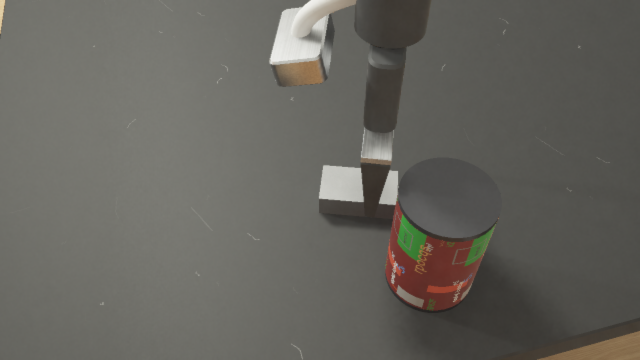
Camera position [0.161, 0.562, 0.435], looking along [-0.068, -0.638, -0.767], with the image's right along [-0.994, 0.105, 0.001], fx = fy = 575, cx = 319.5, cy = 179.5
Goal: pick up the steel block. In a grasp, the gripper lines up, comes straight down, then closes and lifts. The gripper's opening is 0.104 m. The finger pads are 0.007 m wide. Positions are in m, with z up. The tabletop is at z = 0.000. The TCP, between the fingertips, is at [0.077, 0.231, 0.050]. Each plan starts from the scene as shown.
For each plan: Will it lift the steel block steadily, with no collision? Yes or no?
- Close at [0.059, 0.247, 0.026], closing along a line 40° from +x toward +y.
No
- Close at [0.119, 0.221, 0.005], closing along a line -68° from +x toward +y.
No
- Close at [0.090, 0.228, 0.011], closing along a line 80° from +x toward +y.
Yes
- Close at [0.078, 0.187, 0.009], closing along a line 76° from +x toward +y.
No
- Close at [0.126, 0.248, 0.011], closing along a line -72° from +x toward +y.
No
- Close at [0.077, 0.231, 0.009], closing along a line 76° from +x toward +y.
Yes
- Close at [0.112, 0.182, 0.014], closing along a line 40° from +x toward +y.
No
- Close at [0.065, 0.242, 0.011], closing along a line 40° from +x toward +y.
No
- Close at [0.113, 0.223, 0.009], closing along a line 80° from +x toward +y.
Yes
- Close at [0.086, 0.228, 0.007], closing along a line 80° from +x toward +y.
Yes
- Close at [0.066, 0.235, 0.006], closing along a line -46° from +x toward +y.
No
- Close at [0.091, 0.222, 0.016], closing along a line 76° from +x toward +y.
Yes
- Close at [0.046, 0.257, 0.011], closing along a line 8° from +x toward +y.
No
